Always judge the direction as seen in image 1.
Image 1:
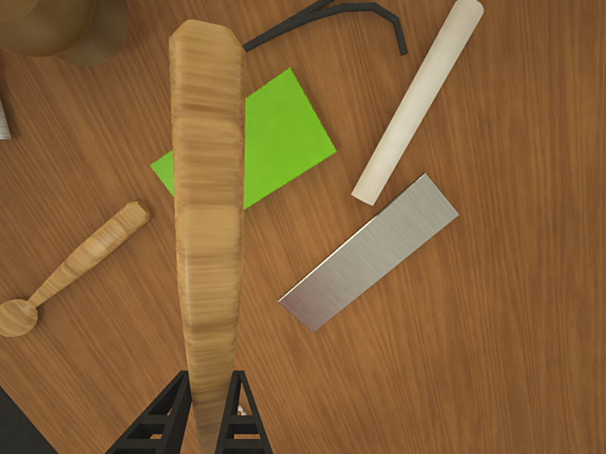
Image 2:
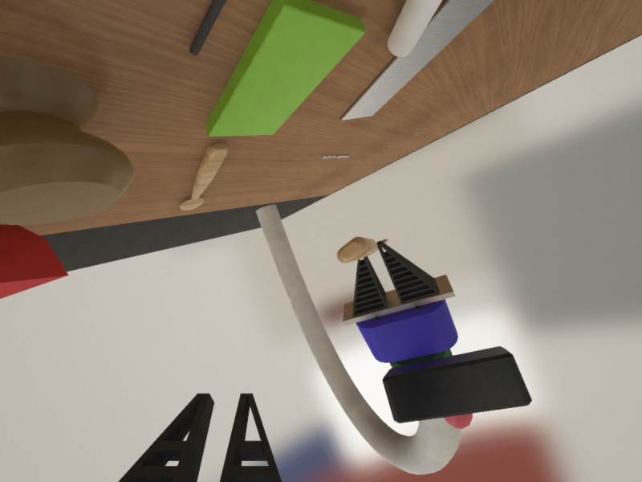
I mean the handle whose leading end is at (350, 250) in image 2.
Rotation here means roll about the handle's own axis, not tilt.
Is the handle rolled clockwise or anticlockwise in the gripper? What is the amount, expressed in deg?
clockwise, 18°
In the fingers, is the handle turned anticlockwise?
no
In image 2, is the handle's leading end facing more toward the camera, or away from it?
toward
